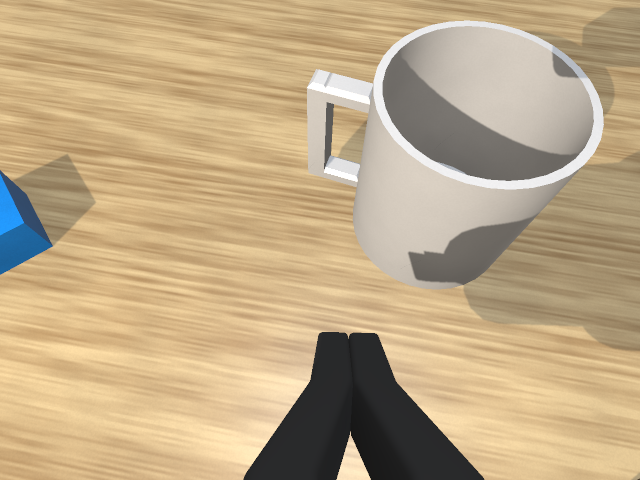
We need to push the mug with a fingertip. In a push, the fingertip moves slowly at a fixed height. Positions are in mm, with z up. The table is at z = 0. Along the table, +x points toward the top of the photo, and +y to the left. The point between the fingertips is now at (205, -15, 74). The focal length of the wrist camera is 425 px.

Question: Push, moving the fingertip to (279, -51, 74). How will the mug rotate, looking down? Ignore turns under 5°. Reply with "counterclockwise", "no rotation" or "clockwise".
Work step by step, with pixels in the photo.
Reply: The push goes from (347, 360) to (431, 172).
In the photo, it goes mostly up.
The center of mass is at (434, 175). Projected to the push's height, it's at (454, 127).
The push's line passes through the center of mass.
Pushing up, through the center of mass, slides it with almost no turn.
Answer: no rotation

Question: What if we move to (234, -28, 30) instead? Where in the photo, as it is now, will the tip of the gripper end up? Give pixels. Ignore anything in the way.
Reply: (366, 314)

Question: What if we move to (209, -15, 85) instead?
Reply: (349, 339)

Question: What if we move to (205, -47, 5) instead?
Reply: (404, 390)

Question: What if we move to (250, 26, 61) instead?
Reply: (238, 251)
